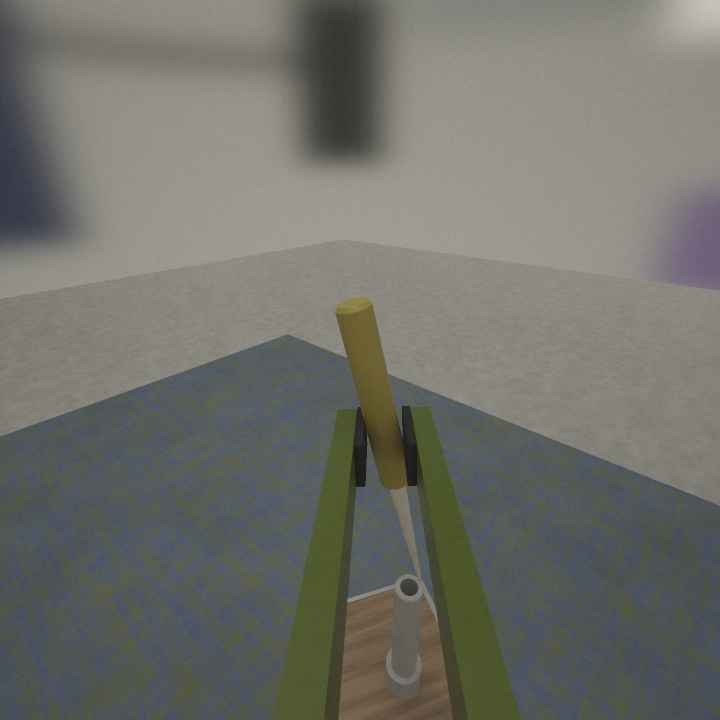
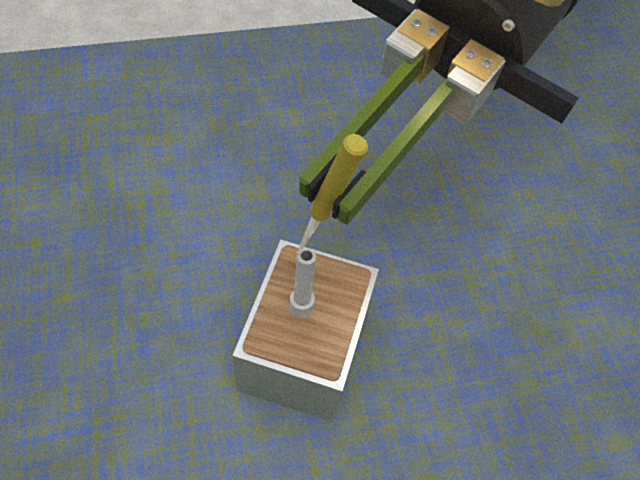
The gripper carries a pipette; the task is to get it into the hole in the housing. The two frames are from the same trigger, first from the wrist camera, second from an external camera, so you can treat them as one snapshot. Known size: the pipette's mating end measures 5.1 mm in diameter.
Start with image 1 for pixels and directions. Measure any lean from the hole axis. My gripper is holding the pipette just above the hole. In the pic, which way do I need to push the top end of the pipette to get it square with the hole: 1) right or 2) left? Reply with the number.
1
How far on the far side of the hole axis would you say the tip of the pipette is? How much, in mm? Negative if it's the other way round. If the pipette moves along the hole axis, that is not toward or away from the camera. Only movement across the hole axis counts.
+3
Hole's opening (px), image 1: (409, 587)
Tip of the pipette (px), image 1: (420, 580)
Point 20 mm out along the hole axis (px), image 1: (412, 545)
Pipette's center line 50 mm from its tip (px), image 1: (392, 465)
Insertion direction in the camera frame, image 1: [0.01, 0.90, 0.44]
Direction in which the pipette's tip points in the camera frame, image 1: [0.22, 0.88, 0.42]
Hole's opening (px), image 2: (306, 255)
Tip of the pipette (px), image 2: (297, 254)
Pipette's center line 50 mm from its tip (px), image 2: (322, 207)
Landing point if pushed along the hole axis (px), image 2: (297, 254)
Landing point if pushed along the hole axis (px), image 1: (420, 580)
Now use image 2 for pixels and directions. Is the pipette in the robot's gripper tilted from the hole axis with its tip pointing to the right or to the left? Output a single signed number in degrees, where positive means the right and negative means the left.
-10
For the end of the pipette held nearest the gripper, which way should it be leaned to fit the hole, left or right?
left
